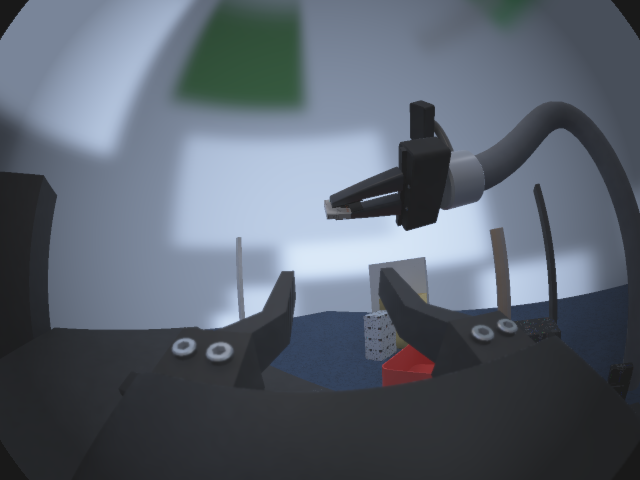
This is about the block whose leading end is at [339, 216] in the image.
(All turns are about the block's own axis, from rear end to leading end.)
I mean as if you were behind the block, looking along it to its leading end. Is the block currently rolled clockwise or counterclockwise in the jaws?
counterclockwise
